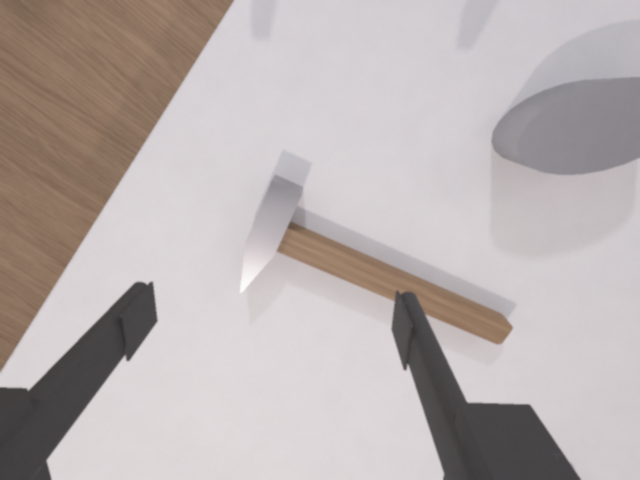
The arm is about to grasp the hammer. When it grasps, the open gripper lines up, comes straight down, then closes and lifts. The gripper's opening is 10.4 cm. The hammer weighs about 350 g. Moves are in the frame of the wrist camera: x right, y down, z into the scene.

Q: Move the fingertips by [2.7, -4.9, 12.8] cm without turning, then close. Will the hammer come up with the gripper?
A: No

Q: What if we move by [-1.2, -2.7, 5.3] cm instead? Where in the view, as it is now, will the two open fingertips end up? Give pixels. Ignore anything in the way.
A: [173, 239] and [355, 246]

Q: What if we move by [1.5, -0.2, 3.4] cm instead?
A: [211, 287] and [409, 295]

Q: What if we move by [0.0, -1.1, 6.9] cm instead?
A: [202, 265] and [372, 272]

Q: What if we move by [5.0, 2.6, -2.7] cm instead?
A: [260, 382] and [540, 391]
